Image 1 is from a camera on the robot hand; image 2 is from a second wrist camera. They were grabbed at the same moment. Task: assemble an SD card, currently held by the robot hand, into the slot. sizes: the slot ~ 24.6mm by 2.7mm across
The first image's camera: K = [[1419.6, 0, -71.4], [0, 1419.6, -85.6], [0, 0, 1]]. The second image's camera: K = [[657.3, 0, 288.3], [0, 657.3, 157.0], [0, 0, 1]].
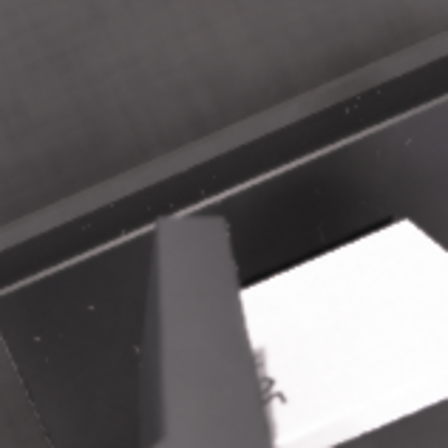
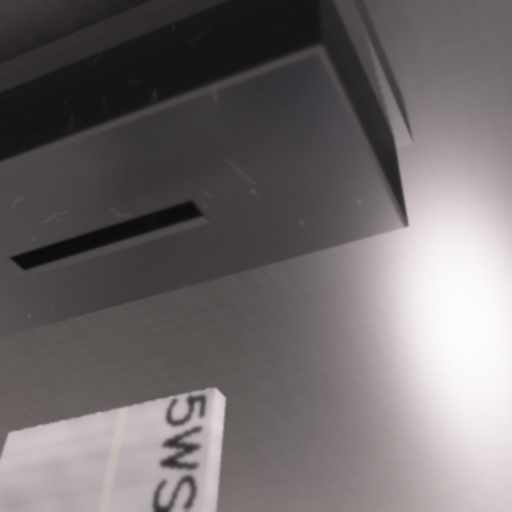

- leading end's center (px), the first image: (297, 278)
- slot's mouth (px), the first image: (296, 275)
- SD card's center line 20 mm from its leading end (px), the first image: (353, 349)
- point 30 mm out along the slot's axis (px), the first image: (374, 375)
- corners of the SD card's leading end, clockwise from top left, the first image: (180, 317), (405, 219), (414, 239), (189, 336)
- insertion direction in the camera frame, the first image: [0.02, -0.04, 1.00]
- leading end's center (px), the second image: (113, 414)
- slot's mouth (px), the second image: (101, 241)
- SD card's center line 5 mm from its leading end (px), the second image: (102, 465)
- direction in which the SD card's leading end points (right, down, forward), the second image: [0.01, -0.68, 0.73]
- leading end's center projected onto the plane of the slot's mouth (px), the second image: (143, 269)
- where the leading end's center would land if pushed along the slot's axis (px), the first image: (259, 230)

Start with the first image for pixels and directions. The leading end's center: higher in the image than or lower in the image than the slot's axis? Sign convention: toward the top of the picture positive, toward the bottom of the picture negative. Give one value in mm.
5.0

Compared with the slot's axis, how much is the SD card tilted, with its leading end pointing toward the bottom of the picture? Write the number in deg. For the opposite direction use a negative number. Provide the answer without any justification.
0

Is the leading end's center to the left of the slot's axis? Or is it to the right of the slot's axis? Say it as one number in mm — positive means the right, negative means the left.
-4.1

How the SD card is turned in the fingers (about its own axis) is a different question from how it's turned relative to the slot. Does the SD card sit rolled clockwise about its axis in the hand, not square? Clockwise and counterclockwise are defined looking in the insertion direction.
no

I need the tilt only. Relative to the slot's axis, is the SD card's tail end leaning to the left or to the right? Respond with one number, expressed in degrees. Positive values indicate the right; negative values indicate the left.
0

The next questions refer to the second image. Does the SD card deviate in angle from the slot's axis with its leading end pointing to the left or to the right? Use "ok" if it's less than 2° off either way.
ok

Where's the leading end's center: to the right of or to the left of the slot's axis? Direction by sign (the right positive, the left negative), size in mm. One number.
5.4

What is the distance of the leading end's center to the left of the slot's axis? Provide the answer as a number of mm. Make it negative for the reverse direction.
-5.4
